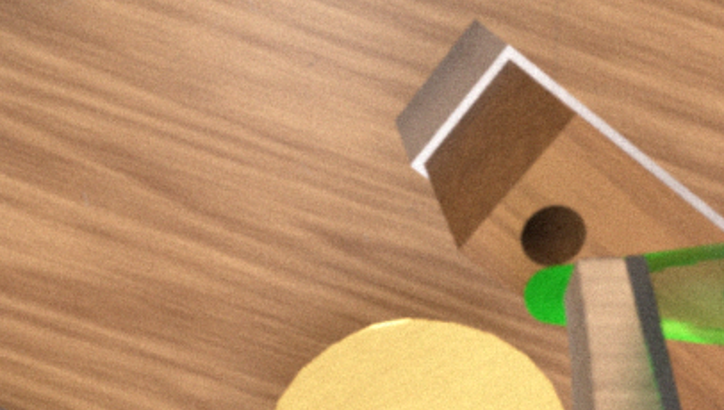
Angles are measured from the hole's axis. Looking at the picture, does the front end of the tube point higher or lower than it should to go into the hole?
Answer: lower

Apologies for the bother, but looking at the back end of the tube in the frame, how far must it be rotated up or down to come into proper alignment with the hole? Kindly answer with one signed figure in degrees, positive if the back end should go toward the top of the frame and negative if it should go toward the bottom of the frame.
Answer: -22°

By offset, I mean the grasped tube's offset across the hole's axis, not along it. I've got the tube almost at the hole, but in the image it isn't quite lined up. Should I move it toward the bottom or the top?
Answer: top

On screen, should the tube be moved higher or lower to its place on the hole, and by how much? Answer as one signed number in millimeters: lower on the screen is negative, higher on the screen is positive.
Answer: +9 mm

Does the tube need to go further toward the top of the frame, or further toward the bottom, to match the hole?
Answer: Further toward the top
